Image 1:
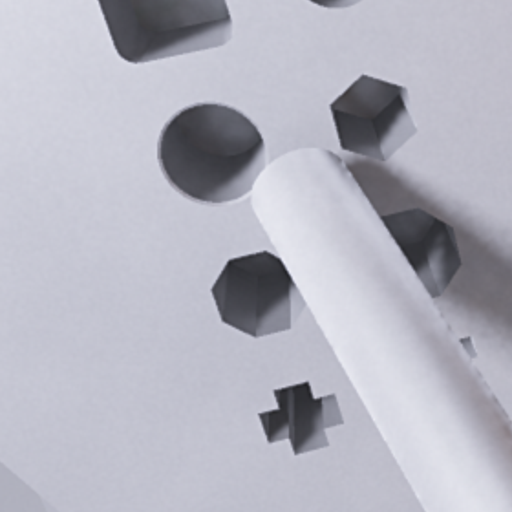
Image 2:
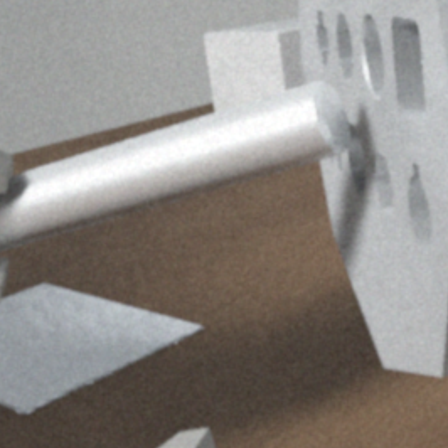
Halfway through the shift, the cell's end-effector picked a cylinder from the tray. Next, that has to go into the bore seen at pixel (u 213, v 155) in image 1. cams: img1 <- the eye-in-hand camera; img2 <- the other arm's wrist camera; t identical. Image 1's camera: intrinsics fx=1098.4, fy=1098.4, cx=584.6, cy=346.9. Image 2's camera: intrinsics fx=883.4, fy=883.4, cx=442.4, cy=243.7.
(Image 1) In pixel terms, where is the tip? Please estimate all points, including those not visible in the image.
(297, 183)

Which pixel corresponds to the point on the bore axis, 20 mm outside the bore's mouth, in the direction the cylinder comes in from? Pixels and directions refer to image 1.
(205, 198)

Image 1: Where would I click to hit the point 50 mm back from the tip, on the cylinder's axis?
(471, 468)

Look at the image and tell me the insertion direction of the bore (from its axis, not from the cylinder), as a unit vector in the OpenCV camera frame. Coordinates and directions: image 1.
[-0.25, -0.41, 0.88]

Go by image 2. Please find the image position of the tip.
(335, 116)

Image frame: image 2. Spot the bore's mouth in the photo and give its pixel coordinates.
(372, 57)

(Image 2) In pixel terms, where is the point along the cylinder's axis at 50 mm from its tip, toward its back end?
(100, 186)

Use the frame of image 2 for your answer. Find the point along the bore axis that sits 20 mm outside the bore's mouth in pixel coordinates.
(253, 70)

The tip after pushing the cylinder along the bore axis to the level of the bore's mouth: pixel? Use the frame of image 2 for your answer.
(371, 111)

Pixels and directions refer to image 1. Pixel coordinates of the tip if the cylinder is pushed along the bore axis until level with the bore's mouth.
(296, 170)

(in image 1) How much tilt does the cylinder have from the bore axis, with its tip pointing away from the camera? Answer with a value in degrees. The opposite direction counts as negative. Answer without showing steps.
-24

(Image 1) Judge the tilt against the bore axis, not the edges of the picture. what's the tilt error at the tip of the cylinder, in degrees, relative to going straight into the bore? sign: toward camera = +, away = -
+24°

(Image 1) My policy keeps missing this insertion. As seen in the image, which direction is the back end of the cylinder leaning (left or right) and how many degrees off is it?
Right, 23 degrees

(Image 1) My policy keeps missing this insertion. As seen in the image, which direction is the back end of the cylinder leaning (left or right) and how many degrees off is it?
Right, 23 degrees

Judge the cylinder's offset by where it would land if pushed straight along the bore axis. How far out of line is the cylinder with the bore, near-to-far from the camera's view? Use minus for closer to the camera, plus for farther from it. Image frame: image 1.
+0.9 mm

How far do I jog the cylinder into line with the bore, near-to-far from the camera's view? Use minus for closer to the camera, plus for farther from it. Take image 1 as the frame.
-0.9 mm

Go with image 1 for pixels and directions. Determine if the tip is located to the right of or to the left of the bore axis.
right

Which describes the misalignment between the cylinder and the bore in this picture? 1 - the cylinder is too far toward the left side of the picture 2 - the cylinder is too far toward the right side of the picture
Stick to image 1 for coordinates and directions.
2

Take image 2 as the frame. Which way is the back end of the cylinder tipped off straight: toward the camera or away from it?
The back end is tipped away from the camera.

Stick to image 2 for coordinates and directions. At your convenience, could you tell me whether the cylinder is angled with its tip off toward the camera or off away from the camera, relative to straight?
Toward
